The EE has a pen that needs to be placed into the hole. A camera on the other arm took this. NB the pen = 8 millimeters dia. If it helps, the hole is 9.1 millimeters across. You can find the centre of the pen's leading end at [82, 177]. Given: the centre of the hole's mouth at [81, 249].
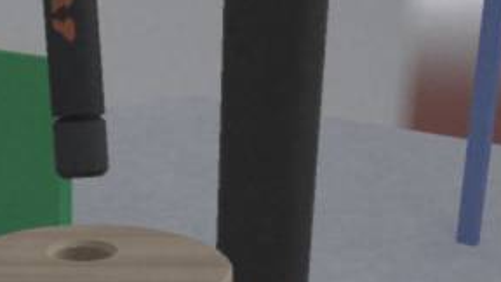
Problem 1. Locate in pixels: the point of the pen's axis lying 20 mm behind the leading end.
[73, 42]

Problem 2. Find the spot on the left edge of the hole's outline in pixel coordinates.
[51, 249]

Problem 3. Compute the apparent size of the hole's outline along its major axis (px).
59 px

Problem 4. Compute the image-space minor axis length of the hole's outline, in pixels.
18 px

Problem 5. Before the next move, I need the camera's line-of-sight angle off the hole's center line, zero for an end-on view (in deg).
72 degrees

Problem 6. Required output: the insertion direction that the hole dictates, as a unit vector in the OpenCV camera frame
[0.02, 0.96, 0.27]

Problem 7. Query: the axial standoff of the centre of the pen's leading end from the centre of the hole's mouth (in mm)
11 mm

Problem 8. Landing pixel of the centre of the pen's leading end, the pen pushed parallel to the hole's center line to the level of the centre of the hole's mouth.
[82, 249]

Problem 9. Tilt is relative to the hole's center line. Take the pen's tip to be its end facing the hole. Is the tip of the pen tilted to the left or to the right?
The tip is tilted to the right.

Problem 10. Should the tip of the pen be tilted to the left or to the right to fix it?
The tip should be tilted to the left.

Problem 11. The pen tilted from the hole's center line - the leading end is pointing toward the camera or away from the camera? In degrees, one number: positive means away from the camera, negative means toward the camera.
-12

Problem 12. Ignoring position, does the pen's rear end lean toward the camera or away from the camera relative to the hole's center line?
away

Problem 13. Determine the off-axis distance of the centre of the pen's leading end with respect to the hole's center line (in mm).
0 mm
